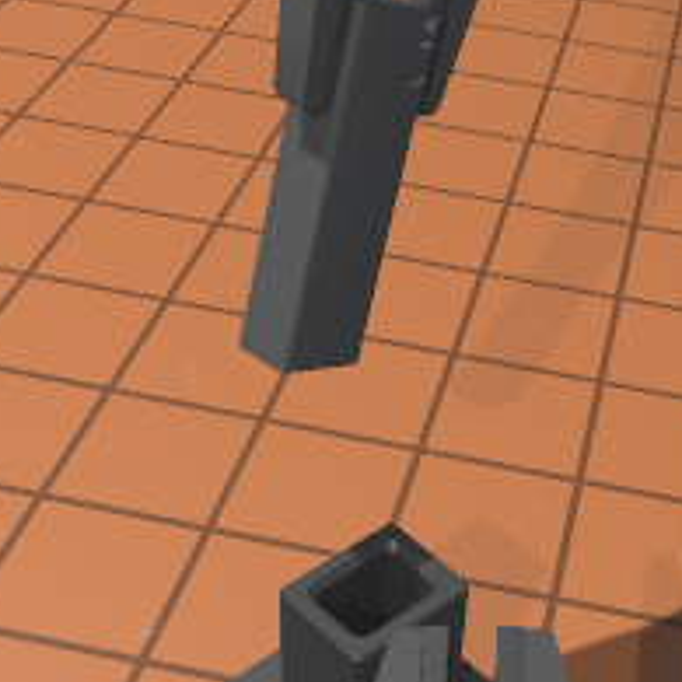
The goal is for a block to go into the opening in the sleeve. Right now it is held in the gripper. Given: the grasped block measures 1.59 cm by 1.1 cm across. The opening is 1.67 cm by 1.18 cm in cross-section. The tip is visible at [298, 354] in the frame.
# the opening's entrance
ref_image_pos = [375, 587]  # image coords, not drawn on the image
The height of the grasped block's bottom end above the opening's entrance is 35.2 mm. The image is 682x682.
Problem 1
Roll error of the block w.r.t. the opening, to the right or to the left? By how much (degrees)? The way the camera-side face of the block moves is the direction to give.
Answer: 0°
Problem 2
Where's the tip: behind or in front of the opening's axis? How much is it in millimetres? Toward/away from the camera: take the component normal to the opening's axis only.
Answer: Behind, 14 mm
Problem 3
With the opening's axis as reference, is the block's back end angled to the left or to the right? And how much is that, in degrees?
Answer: Right, 11°
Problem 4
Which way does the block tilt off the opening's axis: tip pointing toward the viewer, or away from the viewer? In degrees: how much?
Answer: Toward, 18°
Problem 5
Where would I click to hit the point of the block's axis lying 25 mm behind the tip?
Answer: [334, 194]
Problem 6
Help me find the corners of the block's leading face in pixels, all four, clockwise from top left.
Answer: [234, 344], [314, 336], [361, 364], [282, 374]
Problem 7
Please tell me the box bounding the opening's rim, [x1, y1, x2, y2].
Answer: [310, 542, 439, 635]
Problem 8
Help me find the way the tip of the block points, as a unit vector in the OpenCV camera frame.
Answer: [-0.25, 0.90, 0.35]
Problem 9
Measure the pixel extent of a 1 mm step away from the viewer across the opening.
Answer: 4.7
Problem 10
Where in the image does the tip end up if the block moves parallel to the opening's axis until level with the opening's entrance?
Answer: [298, 523]
